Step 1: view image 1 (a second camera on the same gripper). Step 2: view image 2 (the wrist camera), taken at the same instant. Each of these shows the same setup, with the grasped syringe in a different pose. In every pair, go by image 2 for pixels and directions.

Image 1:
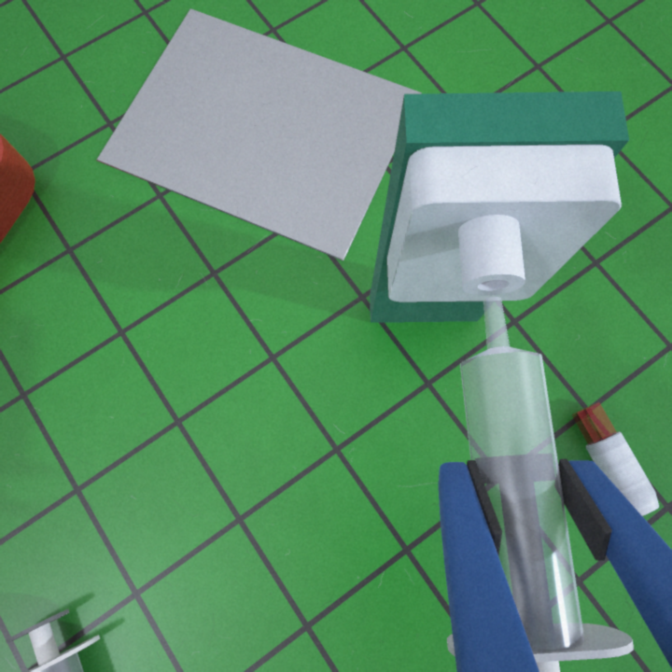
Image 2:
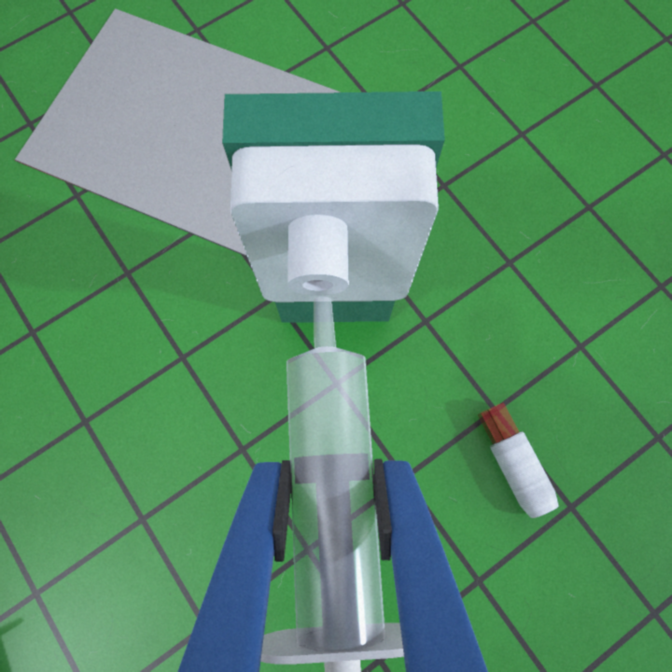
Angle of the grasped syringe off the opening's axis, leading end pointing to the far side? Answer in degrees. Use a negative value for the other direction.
-1
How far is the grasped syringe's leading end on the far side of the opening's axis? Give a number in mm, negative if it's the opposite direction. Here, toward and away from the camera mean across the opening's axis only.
5.3
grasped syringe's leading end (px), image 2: (322, 299)
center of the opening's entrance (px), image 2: (318, 285)
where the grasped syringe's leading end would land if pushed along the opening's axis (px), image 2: (322, 292)

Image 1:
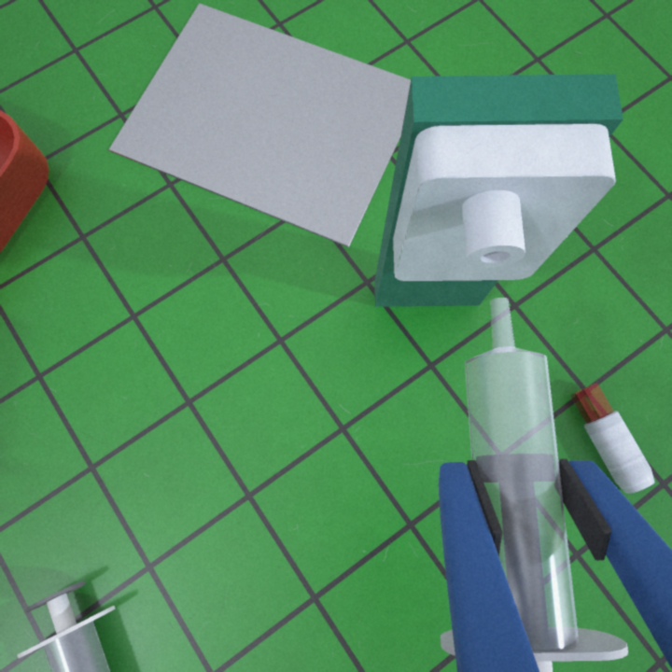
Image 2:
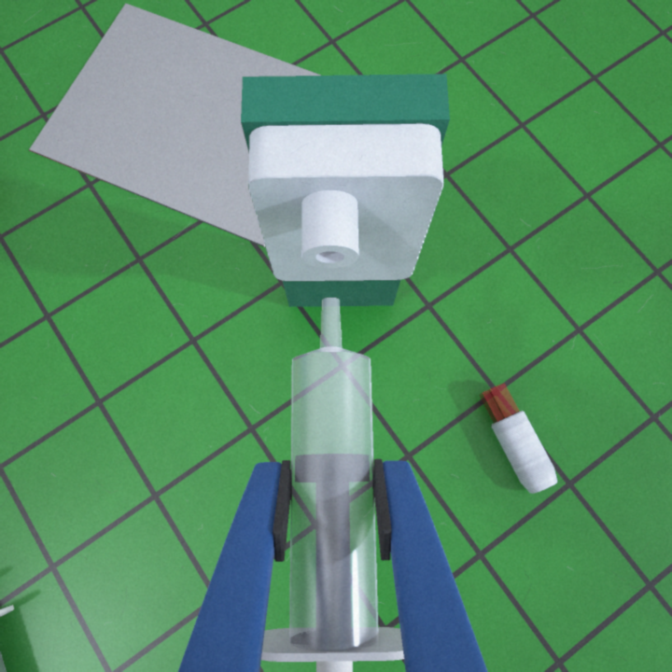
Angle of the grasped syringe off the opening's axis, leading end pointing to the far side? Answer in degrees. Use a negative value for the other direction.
0
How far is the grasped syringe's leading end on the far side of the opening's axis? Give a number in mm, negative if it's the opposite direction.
0.0
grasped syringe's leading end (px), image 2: (330, 300)
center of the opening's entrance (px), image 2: (330, 257)
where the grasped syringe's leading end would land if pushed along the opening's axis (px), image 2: (330, 257)

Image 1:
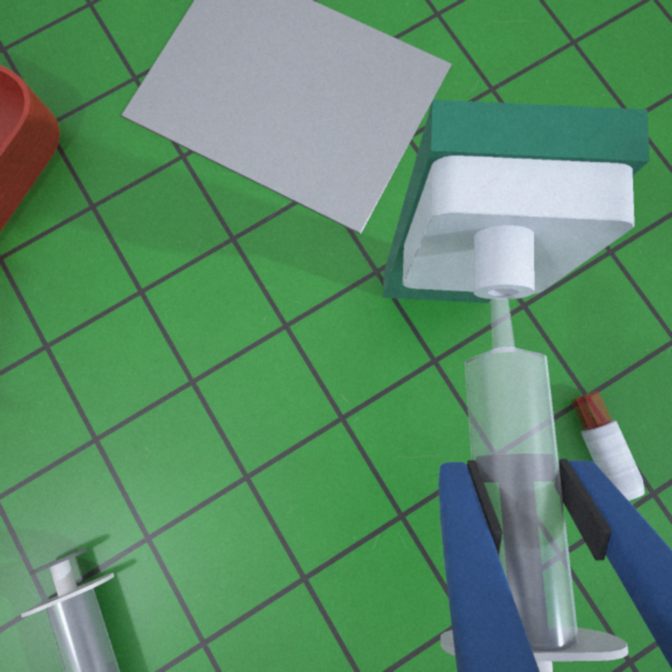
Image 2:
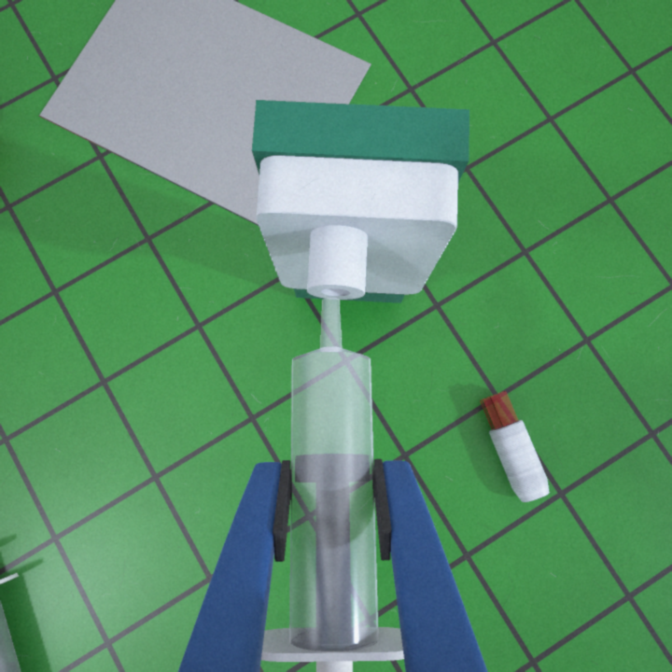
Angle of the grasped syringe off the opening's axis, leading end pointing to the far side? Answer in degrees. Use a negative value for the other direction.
5
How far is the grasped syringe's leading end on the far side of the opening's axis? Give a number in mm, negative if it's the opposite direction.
-0.5
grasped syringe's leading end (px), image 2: (330, 300)
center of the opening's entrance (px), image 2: (335, 292)
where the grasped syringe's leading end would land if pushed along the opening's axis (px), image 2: (331, 291)
